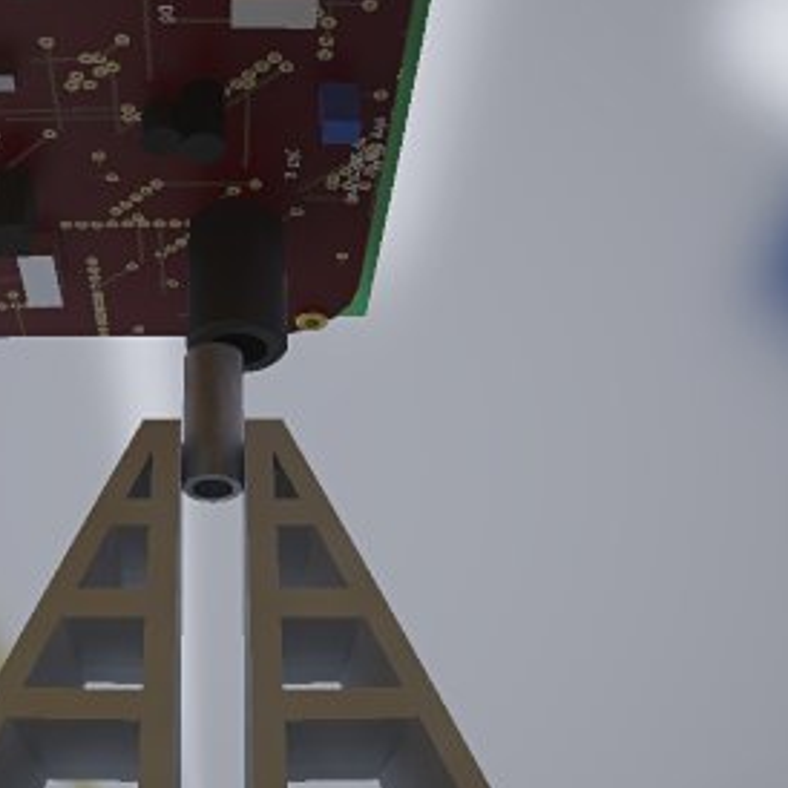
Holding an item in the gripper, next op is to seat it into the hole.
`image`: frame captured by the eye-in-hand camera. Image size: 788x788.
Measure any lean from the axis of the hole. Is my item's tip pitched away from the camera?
Yes.
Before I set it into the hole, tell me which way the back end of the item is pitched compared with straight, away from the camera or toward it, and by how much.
Toward the camera by 4.0°
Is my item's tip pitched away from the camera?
Yes.
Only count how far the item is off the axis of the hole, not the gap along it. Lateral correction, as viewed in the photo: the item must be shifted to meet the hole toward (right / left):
Right
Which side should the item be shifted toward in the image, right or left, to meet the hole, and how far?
Right, 2 mm
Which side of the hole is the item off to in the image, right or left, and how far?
Left, 2 mm
